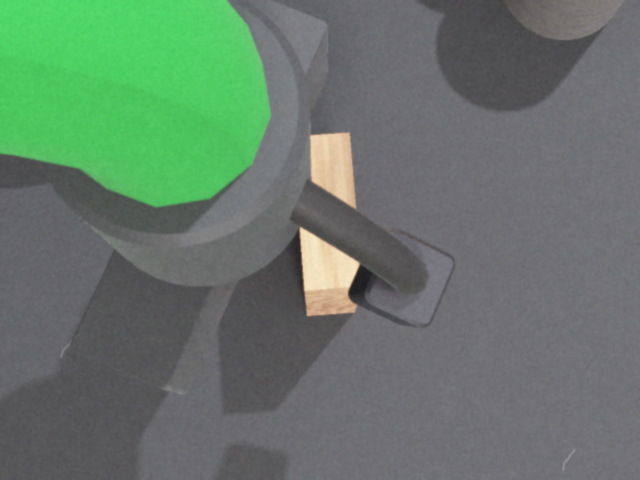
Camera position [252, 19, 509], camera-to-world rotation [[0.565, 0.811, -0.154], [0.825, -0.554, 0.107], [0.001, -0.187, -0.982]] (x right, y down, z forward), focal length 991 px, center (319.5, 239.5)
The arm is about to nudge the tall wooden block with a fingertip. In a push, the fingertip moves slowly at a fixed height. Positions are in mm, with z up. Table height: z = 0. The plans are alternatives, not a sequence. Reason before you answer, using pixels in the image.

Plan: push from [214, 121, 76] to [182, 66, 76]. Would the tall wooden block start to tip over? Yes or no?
Center of mass: [326, 232]
Path: [459, 225] to [316, 236]
The push is 76 mm up, and the edge of the base is 13 mm past the center of mass.
Tipping takes table friction over about 0.2, and most tables have more.
Answer: Yes

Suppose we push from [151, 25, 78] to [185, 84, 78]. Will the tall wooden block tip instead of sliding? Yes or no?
Center of mass: [326, 232]
Path: [200, 230] to [354, 218]
The push is 78 mm up, and the edge of the base is 12 mm past the center of mass.
Tipping takes table friction over about 0.2, and most tables have more.
Answer: Yes
